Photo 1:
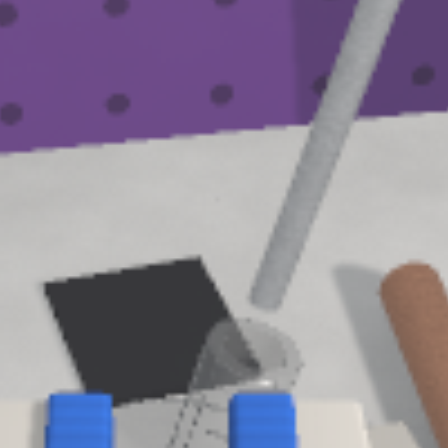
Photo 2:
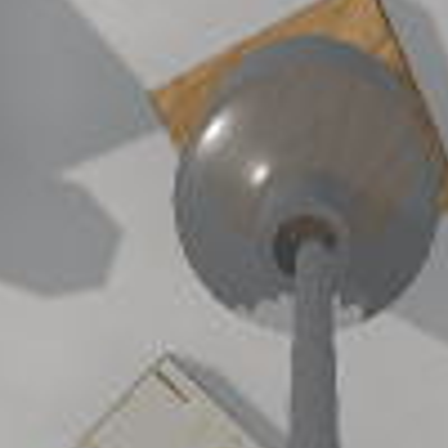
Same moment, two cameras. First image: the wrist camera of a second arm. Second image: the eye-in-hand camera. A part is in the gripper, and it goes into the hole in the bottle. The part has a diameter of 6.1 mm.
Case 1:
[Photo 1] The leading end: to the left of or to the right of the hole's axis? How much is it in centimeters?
0.16 cm left

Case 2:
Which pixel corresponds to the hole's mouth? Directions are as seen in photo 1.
(255, 348)

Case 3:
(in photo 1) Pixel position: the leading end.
(264, 301)

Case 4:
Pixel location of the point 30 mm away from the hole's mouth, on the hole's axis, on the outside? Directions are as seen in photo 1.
(305, 220)

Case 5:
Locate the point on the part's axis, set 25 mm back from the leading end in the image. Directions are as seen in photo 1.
(307, 189)

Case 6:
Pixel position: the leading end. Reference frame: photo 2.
(313, 257)

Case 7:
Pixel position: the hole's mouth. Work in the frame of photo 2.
(305, 247)

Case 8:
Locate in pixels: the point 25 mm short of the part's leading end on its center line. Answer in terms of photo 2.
(313, 292)

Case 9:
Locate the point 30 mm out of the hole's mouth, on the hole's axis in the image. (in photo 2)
(304, 288)

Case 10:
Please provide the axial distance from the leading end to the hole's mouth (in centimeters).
1.13

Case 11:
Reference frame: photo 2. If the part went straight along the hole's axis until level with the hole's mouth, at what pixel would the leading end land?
(313, 243)

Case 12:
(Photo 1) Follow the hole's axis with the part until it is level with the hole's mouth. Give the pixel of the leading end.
(246, 347)

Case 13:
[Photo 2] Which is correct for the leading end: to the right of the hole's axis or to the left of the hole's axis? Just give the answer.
right

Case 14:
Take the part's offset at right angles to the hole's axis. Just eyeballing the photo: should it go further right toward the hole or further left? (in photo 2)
It should go further left.
